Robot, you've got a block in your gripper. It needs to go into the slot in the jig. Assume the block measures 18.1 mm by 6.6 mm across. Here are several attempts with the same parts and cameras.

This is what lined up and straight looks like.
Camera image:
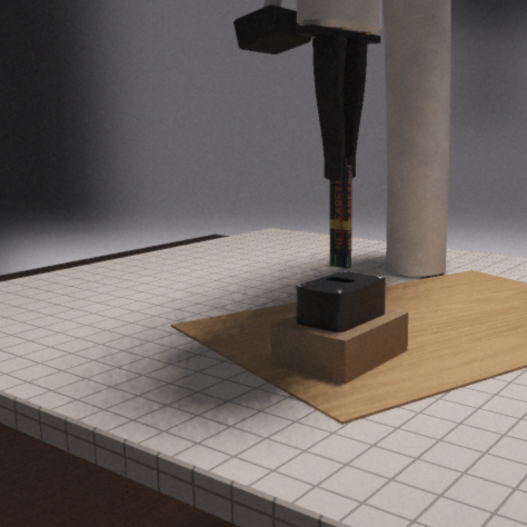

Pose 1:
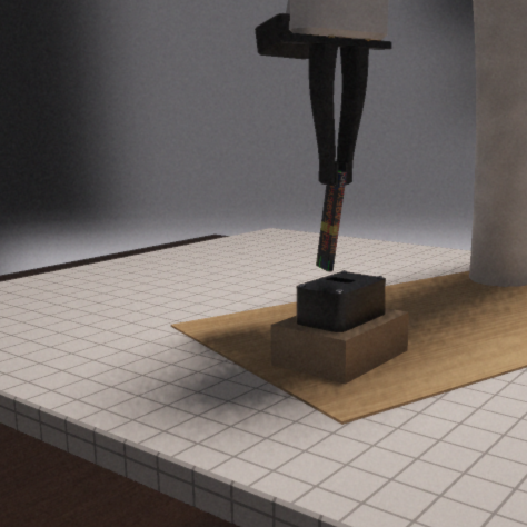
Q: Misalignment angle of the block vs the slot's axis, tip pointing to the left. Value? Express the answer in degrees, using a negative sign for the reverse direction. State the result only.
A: 7

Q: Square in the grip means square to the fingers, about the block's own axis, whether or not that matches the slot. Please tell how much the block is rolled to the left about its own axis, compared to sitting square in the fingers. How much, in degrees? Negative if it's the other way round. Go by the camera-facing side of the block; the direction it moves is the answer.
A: 0

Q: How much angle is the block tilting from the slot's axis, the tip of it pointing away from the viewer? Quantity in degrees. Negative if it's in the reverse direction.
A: 3

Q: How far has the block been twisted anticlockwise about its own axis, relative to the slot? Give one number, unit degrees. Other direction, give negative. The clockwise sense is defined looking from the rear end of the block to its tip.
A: -20

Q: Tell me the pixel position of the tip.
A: (324, 268)

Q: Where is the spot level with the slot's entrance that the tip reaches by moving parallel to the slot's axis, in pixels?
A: (324, 277)

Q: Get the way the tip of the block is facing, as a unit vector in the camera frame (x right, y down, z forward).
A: [-0.13, 0.95, 0.28]

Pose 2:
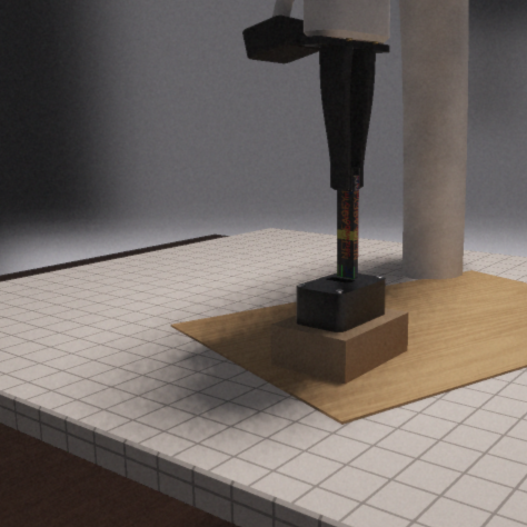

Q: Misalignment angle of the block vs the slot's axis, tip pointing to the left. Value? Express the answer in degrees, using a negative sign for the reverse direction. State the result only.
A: 0

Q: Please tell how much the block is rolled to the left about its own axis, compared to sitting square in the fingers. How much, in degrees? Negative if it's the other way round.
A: 4

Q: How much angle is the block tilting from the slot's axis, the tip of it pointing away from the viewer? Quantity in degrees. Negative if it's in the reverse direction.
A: 0

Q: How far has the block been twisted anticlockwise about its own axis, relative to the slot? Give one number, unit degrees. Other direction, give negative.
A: -6

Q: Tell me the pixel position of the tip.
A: (347, 277)

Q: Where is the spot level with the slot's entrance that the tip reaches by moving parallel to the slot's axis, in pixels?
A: (347, 281)

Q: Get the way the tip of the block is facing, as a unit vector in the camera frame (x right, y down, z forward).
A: [0.00, 0.97, 0.22]

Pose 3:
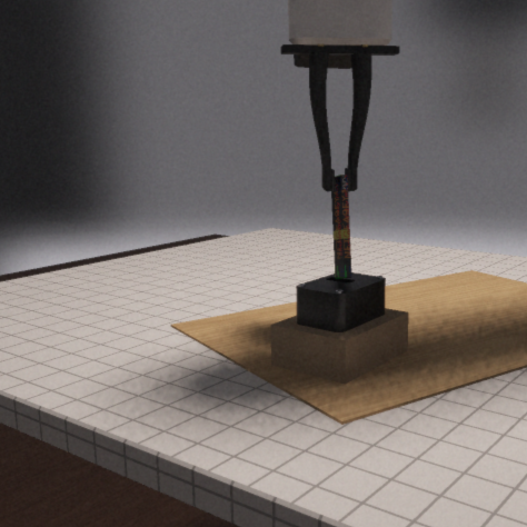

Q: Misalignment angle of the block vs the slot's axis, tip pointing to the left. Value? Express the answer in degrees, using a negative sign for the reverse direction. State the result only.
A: -3

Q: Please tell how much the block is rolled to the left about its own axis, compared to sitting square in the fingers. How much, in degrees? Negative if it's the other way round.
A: -19

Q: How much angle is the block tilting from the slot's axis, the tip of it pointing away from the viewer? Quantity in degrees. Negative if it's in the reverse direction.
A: -13

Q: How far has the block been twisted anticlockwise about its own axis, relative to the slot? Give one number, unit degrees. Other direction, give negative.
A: -27

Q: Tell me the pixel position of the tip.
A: (343, 278)

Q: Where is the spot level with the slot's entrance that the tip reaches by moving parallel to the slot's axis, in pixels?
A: (343, 281)

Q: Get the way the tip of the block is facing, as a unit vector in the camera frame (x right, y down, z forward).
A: [0.04, 1.00, 0.00]

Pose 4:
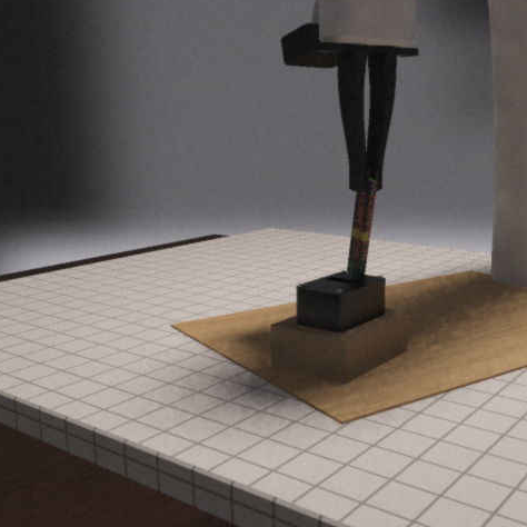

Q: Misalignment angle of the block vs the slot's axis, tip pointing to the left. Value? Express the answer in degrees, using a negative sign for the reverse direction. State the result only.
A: 6

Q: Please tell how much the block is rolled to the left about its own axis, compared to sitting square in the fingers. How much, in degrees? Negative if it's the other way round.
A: 0

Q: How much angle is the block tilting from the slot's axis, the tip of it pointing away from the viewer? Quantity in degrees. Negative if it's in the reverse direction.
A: 5

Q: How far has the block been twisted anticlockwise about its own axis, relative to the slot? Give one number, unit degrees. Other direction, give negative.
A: -20

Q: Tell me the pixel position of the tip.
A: (355, 274)

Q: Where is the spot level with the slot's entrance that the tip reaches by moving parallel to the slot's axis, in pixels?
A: (355, 275)

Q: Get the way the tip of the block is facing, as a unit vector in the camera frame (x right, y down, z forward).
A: [-0.11, 0.94, 0.32]

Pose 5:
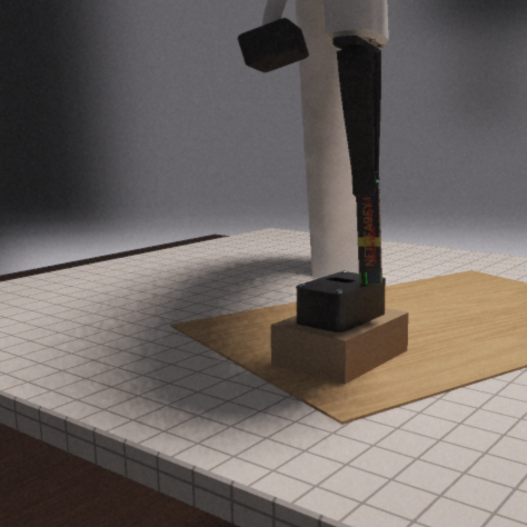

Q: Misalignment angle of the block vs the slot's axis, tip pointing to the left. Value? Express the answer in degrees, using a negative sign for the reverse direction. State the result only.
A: -3

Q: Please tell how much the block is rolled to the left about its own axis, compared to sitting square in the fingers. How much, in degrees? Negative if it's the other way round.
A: 0

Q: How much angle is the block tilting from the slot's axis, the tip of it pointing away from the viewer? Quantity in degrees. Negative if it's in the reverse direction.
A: 4

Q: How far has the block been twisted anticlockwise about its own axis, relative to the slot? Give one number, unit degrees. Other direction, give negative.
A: 21

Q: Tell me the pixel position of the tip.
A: (370, 283)

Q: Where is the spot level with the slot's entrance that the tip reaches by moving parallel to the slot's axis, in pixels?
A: (370, 284)

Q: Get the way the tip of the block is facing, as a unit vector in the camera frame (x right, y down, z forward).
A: [0.05, 0.96, 0.29]

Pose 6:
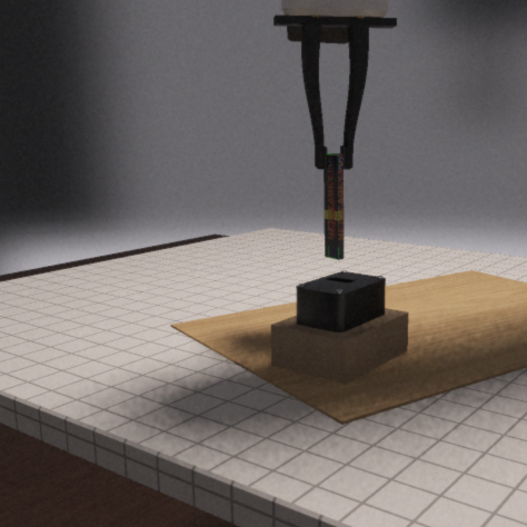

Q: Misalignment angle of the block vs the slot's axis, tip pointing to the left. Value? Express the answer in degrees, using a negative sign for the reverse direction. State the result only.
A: -1

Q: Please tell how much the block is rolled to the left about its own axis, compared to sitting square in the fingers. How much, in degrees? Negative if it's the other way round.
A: -29

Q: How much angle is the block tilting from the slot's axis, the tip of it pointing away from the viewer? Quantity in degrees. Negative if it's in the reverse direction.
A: -1

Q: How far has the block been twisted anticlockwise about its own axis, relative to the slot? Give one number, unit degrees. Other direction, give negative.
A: -17

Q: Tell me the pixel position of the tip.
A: (334, 258)

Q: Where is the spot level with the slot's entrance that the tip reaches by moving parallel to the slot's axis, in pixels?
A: (334, 282)

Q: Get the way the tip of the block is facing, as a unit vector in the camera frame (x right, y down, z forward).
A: [0.01, 0.98, 0.21]

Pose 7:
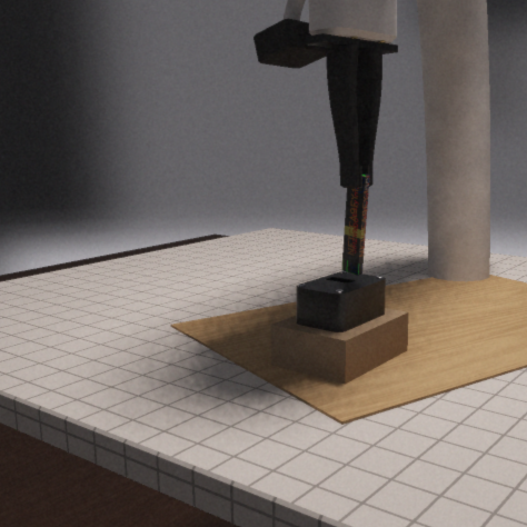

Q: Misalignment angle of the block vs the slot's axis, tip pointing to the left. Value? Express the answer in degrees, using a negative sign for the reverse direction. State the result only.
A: 3

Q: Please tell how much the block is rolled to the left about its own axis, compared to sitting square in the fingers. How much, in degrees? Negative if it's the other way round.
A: 0

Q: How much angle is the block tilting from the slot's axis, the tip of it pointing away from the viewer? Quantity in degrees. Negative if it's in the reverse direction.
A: 6

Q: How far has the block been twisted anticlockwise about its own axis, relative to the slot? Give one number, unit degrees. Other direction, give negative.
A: -6

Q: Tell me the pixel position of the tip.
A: (351, 272)

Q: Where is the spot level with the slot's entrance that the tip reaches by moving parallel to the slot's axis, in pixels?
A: (351, 277)

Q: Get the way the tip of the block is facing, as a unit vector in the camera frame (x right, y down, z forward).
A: [-0.05, 0.94, 0.33]
